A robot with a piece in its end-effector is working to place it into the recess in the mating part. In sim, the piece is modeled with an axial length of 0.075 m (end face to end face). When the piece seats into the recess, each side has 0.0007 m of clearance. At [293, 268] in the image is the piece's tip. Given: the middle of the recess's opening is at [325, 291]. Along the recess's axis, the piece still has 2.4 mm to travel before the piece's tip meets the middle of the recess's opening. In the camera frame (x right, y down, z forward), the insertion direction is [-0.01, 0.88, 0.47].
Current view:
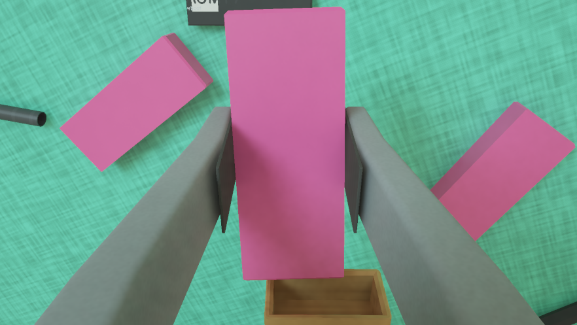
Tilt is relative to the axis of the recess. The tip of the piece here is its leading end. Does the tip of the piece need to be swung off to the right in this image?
No.
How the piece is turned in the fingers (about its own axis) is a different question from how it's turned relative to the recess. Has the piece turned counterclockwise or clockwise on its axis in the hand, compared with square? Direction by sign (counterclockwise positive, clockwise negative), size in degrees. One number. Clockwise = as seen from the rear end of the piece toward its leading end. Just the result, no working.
0
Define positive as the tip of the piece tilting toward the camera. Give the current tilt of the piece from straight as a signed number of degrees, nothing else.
11
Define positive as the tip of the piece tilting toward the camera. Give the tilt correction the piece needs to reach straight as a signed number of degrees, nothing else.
-11
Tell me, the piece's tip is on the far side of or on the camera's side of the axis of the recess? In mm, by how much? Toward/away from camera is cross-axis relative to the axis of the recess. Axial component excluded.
far side, 6.3 mm
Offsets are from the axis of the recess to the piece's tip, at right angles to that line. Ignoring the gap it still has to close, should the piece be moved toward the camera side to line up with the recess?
Yes
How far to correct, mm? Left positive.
-9.9 mm
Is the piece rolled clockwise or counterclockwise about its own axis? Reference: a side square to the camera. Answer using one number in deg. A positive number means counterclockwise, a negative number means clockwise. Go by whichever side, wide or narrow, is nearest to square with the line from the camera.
-1
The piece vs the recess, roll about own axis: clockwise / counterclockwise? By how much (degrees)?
0 degrees
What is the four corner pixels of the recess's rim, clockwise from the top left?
[274, 272], [373, 273], [383, 312], [272, 311]
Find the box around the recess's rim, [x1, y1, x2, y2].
[272, 272, 383, 312]
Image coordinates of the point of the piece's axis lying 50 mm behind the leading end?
[288, 105]
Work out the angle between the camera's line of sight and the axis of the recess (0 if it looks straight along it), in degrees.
44 degrees
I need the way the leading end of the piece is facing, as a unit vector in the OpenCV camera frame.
[0.03, 0.96, 0.29]
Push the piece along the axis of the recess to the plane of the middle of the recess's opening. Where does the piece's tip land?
[293, 274]
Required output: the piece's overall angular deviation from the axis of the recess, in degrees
12 degrees
